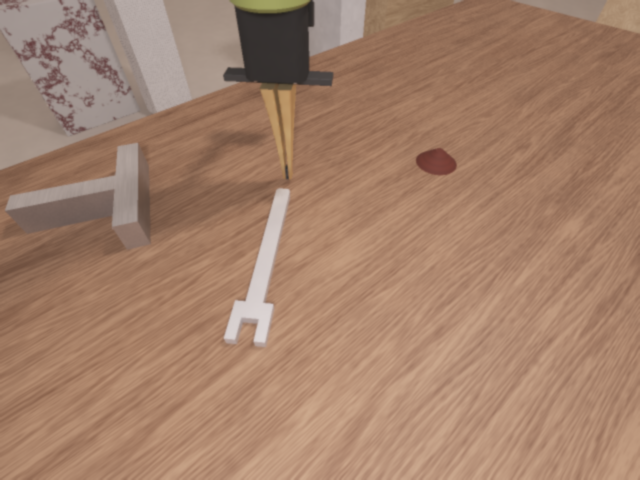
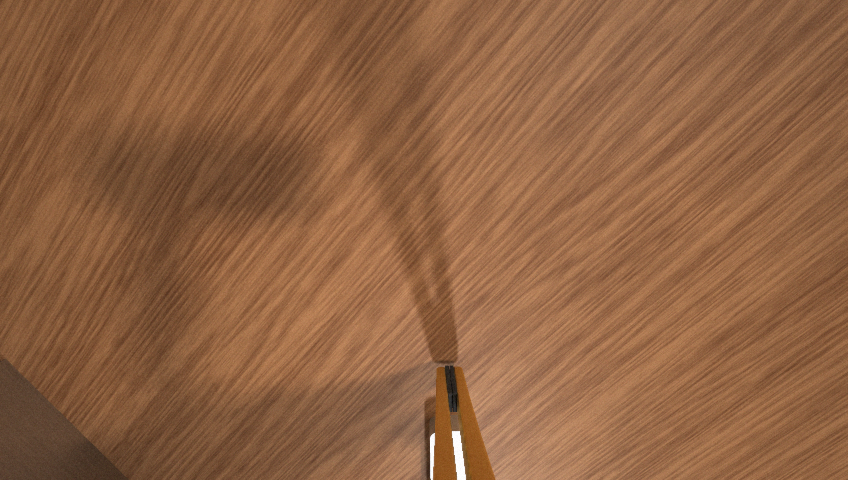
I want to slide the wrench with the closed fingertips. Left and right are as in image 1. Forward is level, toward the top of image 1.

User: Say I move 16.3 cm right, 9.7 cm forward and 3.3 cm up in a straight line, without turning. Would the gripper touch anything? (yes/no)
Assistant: no
